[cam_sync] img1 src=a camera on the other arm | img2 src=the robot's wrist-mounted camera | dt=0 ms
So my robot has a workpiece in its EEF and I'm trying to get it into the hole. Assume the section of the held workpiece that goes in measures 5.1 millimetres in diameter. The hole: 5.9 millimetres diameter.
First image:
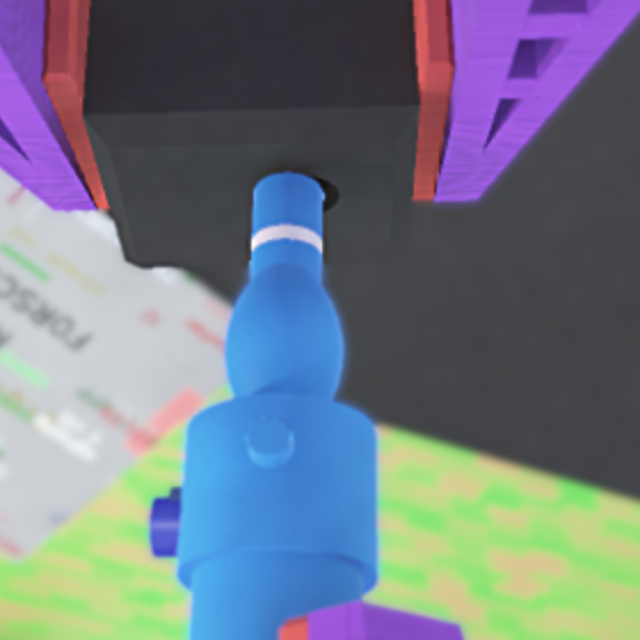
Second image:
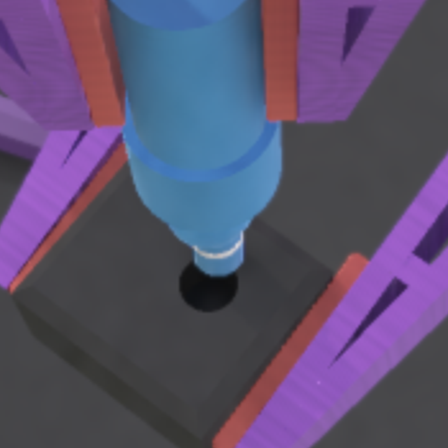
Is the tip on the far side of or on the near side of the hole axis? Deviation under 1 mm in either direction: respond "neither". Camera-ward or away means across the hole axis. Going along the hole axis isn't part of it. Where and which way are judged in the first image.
Near side
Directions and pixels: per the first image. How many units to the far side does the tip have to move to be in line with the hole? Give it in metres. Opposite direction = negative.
0.003
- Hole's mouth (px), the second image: x=208, y=283
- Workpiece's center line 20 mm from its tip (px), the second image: x=206, y=162
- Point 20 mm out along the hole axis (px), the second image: x=196, y=208
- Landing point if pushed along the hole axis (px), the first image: x=288, y=176
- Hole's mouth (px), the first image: x=301, y=196
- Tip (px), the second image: x=218, y=252
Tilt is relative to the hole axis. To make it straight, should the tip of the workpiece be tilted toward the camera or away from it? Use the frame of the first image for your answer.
The tip should be tilted 2° toward the camera.
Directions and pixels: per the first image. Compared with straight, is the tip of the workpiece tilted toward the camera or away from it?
The tip is tilted 2° away from the camera.
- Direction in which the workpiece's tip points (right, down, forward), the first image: [0.01, -0.87, 0.50]
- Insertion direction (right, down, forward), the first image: [-0.02, -0.88, 0.47]
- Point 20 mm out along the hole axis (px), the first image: x=305, y=440
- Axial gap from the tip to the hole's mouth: 0.001 m
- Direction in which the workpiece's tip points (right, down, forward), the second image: [0.01, 0.39, 0.92]
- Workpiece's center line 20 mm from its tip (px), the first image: x=281, y=439
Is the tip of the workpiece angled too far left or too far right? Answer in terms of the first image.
Too far right
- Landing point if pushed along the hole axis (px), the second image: x=219, y=257
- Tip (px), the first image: x=288, y=191
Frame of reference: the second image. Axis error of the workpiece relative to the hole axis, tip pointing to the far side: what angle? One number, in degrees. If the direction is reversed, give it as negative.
-3
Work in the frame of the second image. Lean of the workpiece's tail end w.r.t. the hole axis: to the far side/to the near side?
Far side
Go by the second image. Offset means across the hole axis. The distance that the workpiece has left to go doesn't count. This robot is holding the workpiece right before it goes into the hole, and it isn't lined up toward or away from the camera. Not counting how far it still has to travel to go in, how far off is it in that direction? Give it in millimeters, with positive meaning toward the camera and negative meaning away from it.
-3 mm
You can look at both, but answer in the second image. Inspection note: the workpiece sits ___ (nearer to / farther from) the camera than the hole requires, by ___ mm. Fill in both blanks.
Farther from, 3 mm
